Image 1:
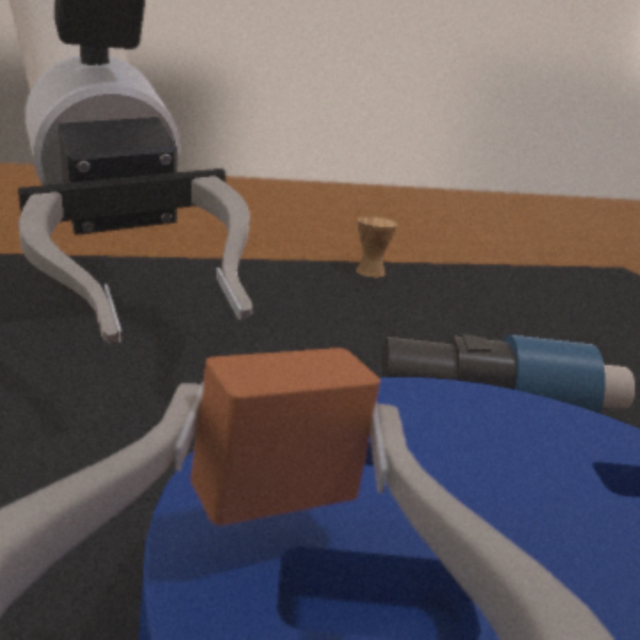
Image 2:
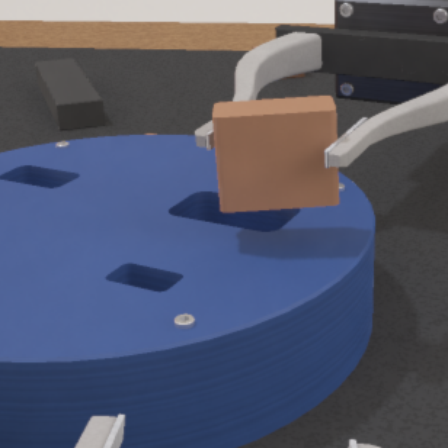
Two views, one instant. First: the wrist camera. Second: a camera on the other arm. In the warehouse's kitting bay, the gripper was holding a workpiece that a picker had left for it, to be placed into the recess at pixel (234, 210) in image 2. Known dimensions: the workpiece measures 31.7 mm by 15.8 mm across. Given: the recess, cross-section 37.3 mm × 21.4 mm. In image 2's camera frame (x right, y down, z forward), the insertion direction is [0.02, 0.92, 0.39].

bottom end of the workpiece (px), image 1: x=275, y=487
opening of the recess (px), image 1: x=376, y=591
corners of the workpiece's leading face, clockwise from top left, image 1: x=187, y=476, x=325, y=455, x=361, y=498, x=213, y=527
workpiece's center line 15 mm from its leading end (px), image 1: x=286, y=421
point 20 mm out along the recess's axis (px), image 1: x=390, y=499
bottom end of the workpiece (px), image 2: x=279, y=198
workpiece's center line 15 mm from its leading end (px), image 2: x=276, y=146
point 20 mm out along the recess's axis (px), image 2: x=231, y=147
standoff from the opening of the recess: 12 mm
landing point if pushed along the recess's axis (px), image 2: x=280, y=237
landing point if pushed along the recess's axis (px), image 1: x=269, y=537
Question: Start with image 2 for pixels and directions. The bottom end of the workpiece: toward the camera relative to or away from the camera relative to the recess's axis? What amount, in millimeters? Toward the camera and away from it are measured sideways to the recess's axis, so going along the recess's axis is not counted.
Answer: toward, 21 mm
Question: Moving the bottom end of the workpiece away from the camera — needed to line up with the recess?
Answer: yes
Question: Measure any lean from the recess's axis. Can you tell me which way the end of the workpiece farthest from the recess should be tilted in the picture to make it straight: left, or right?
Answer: Right
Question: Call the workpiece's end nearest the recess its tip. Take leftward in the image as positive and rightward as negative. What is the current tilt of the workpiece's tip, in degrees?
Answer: -2°
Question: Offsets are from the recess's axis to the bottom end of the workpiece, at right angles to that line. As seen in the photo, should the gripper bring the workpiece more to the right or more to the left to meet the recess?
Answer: It should bring it more to the left.
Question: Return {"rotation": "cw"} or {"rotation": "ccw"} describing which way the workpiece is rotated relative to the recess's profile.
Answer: {"rotation": "ccw"}
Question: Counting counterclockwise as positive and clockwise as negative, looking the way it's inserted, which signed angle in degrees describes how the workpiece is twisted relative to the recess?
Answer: 27°
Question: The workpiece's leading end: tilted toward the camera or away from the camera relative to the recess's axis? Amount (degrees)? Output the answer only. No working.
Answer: toward, 1°
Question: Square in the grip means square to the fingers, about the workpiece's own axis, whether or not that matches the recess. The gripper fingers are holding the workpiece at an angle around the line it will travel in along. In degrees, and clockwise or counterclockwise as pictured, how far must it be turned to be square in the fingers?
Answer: 28 degrees, clockwise
